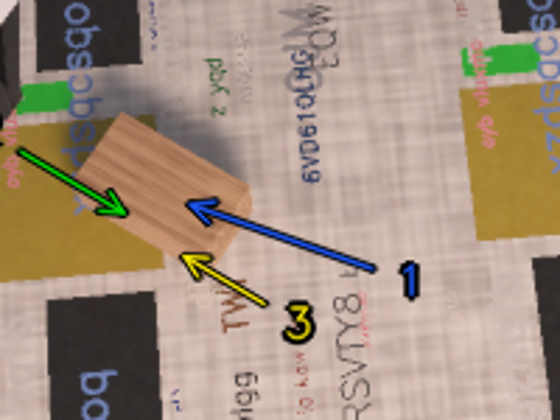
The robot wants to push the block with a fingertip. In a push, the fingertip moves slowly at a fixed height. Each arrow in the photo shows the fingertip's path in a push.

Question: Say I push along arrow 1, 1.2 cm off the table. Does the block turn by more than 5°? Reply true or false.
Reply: false
